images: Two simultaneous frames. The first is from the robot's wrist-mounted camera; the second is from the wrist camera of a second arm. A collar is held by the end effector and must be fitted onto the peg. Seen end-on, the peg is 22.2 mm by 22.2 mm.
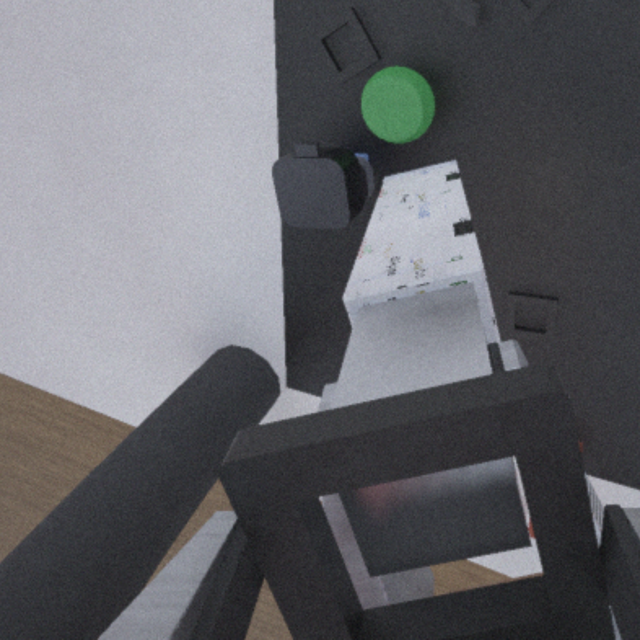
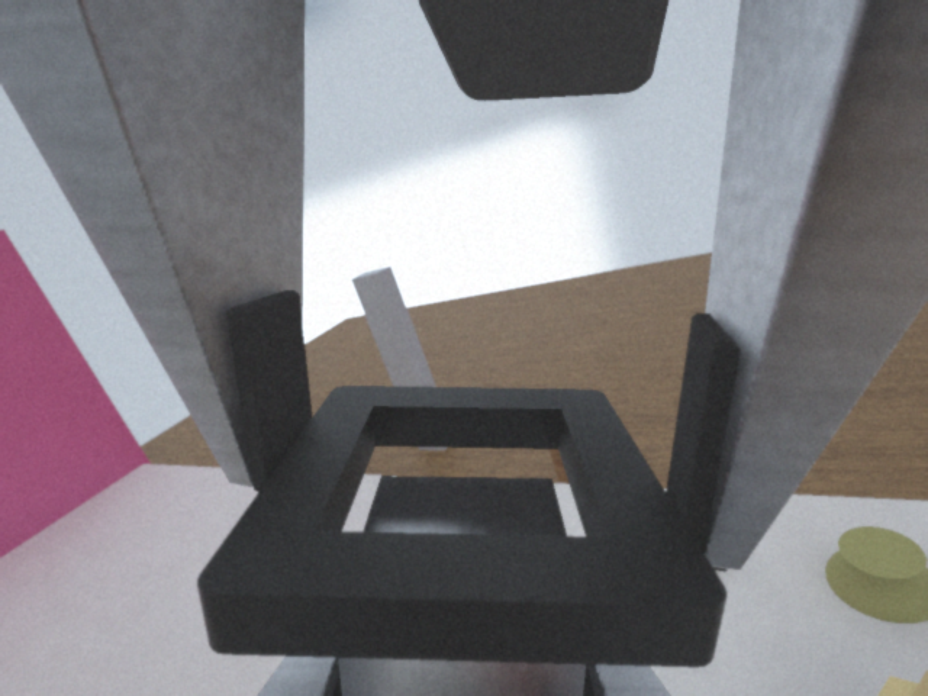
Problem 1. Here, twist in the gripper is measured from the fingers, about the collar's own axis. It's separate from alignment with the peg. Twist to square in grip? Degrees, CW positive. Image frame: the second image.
+13°

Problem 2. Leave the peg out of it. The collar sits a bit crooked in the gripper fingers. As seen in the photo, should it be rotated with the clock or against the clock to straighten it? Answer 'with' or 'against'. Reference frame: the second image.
with
